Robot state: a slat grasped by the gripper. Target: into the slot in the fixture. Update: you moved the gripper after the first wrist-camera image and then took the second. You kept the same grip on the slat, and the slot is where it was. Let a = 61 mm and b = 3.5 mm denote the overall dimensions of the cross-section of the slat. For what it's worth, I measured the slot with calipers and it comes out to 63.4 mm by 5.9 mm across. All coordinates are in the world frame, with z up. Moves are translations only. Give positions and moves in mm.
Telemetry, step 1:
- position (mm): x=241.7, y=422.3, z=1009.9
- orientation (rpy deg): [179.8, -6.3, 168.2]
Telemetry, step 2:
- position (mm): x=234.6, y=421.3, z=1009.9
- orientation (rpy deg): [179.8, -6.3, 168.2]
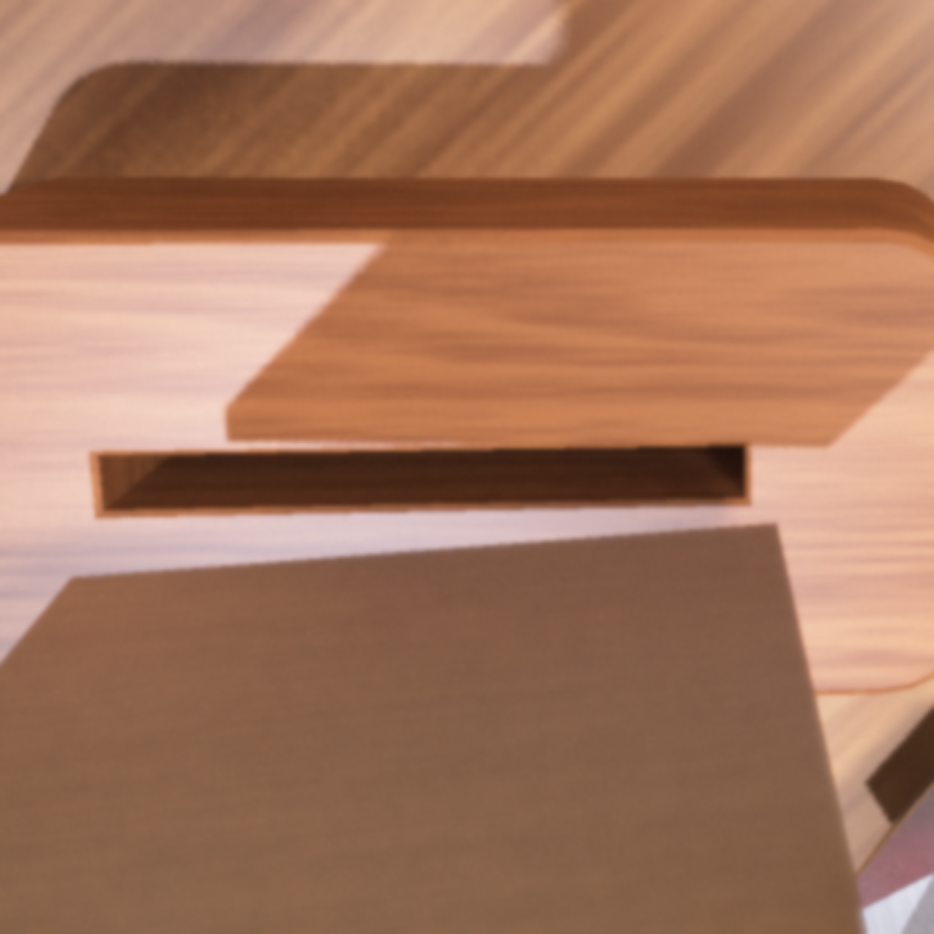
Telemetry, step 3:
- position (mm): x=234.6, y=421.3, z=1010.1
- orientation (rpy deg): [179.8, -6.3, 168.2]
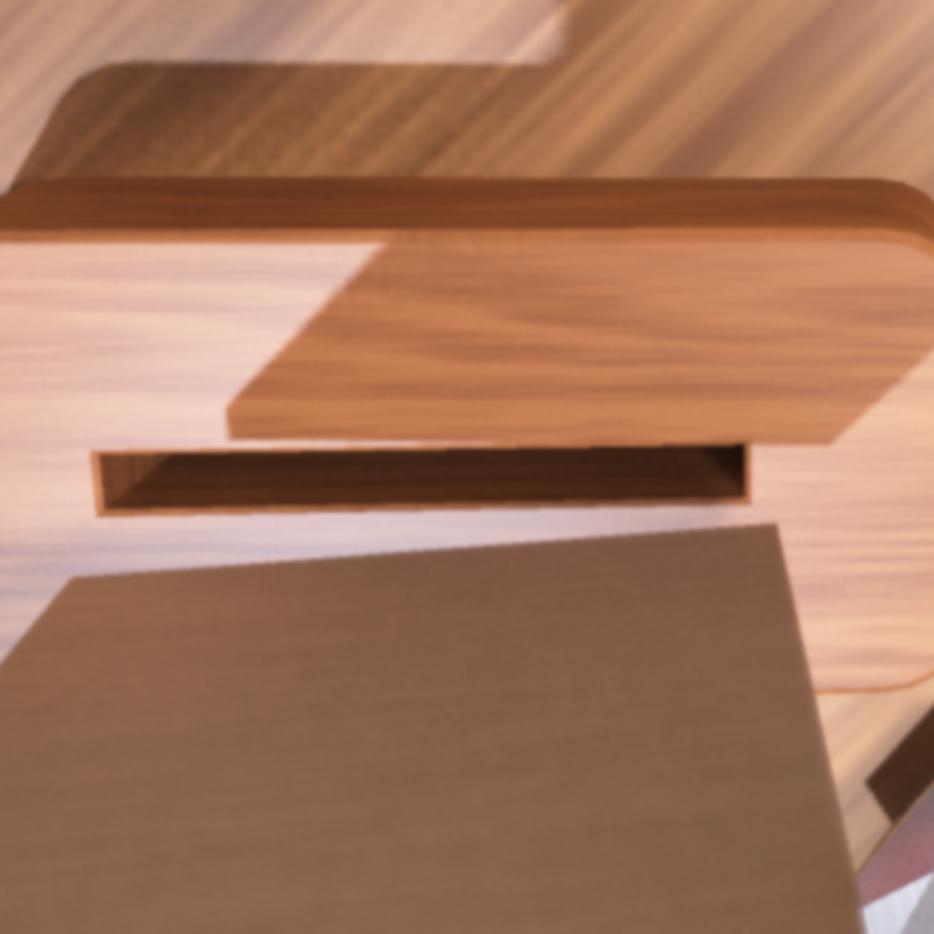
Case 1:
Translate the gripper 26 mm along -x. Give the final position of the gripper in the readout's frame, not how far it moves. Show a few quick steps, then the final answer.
Now at x=234.6, y=421.3, z=1010.1
Move by x=-26.0, y=0.0, z=0.0
x: 234.6 - 26.0 = 208.6
y: 421.3 + 0.0 = 421.3
z: 1010.1 + 0.0 = 1010.1
=> x=208.6, y=421.3, z=1010.1
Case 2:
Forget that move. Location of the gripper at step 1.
x=241.7, y=422.3, z=1009.9
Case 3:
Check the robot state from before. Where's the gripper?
x=234.6, y=421.3, z=1010.1
